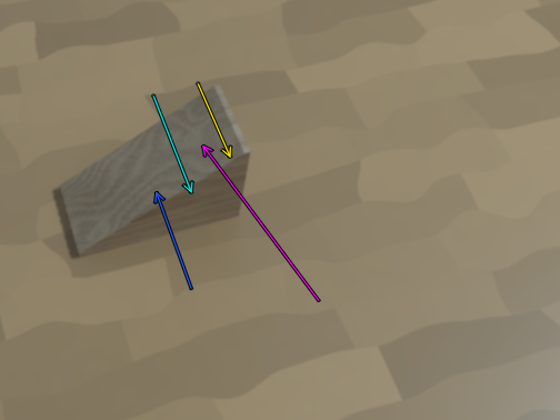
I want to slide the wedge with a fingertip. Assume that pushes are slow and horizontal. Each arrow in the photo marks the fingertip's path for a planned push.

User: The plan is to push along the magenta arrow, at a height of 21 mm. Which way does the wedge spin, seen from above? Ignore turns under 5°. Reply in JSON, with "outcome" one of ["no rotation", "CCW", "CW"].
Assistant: {"outcome": "CCW"}

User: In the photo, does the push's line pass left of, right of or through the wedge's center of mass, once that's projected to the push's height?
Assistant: Right of it

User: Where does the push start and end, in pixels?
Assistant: From (318, 300) to (203, 146)
